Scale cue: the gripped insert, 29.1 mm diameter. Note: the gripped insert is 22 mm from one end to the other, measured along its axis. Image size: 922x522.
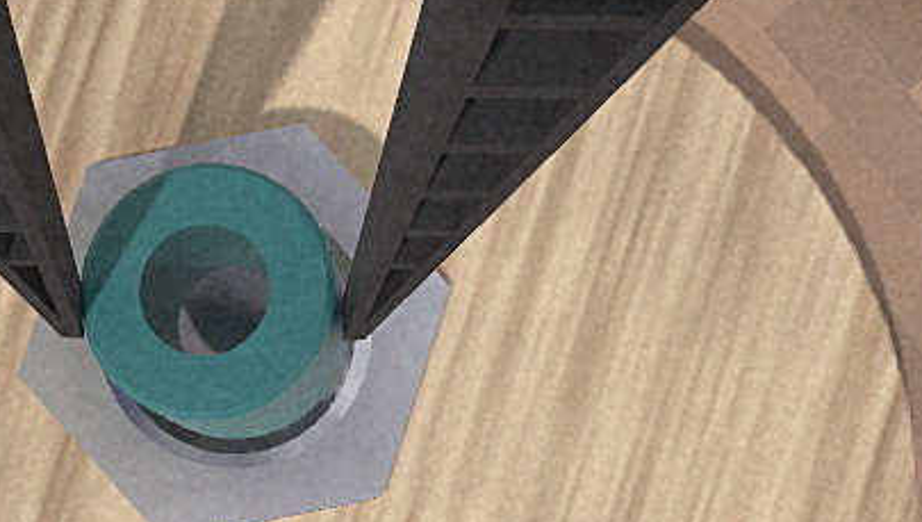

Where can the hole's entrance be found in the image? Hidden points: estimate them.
(235, 331)
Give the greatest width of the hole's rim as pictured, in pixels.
244 px
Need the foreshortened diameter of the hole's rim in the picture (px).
241 px
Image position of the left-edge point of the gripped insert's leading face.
(123, 327)
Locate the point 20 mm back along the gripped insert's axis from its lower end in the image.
(207, 293)
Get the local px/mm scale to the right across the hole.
7.6
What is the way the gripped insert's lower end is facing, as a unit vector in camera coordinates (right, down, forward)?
[0.14, 0.04, 0.99]
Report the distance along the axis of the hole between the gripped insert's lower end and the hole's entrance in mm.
Unclear when looking along the axis: about 0 to 20 mm. A side view would settle it.
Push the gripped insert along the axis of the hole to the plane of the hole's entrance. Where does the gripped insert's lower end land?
(235, 332)
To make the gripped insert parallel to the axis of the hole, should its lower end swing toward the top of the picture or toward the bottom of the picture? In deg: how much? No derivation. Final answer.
up, 1 degree
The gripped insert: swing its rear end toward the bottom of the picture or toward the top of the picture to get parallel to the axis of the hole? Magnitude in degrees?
down, 1 degree
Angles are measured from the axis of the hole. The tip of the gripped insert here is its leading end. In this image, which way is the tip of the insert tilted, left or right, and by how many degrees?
Right, 10 degrees
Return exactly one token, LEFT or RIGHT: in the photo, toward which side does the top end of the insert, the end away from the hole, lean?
LEFT
